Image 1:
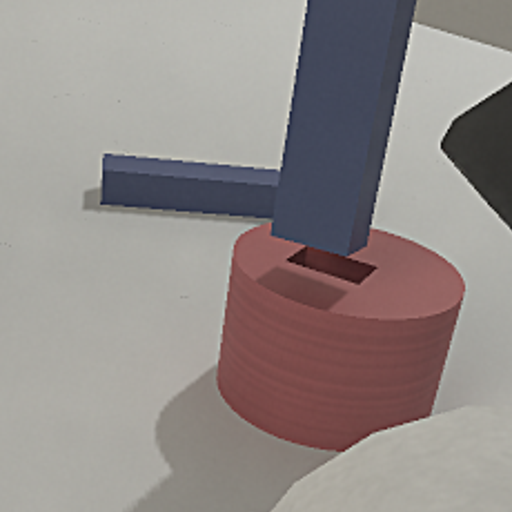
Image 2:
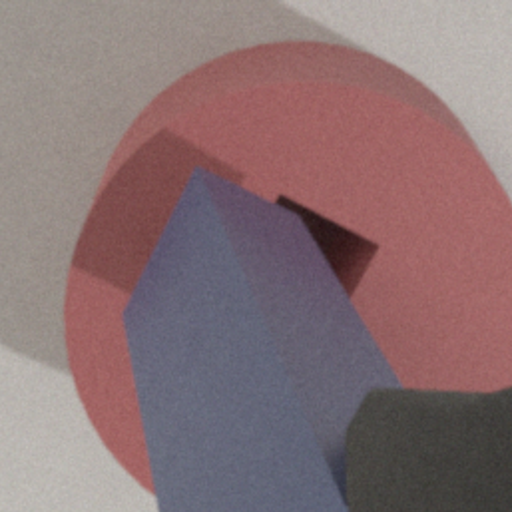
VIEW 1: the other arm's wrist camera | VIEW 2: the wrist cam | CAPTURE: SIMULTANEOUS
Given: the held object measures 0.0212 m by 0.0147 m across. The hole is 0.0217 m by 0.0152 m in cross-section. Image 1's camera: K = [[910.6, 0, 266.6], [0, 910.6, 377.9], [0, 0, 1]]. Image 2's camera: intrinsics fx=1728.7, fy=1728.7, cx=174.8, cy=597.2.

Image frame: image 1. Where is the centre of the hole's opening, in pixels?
(332, 263)
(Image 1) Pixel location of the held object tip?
(319, 241)
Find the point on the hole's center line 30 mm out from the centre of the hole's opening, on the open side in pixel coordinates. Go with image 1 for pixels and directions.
(352, 157)
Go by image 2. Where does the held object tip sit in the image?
(209, 265)
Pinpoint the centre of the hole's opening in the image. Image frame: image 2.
(291, 290)
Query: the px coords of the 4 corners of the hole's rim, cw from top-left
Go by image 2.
(279, 193), (380, 245), (302, 384), (204, 335)
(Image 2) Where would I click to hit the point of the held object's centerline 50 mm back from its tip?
(257, 393)
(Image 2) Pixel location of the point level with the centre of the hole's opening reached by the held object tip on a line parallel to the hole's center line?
(211, 245)
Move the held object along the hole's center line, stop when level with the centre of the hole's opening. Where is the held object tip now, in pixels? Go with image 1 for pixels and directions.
(312, 277)
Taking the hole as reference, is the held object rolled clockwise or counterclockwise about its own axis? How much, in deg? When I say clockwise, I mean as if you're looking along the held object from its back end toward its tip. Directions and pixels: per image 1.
0°
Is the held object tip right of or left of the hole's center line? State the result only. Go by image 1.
left
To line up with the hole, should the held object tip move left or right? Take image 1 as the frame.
right
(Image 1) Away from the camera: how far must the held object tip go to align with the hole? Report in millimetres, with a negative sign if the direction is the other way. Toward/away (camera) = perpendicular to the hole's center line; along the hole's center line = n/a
12
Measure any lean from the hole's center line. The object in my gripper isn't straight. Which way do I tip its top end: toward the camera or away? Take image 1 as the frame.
Toward the camera.
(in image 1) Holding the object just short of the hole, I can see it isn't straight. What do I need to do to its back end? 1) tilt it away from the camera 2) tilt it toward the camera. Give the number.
2
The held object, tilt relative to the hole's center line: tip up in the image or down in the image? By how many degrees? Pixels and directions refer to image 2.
up, 1°
